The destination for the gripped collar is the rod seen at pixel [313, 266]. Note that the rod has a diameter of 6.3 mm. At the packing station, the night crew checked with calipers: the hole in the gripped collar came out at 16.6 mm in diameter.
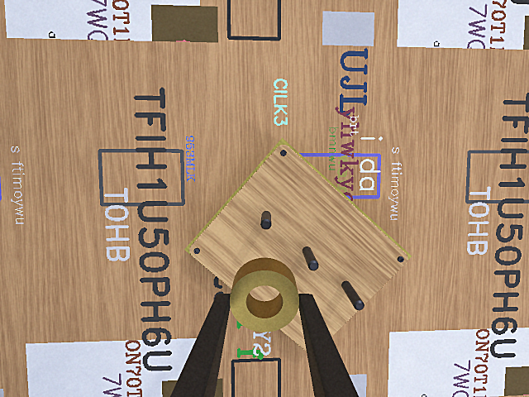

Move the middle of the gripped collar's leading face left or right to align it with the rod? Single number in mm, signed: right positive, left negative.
+27.9

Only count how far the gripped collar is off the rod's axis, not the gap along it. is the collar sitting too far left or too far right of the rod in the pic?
too far left

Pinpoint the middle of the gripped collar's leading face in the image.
x=264, y=286

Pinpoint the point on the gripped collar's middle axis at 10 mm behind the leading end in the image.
x=264, y=298

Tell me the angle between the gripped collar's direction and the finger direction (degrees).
0

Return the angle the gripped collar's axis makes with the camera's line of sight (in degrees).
32

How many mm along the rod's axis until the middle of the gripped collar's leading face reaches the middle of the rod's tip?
23.2 mm

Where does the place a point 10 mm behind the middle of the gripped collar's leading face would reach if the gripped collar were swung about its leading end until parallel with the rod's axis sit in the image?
x=264, y=296

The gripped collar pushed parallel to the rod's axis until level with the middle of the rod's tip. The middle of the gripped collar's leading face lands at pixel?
x=265, y=267

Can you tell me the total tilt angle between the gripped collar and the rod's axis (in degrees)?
5
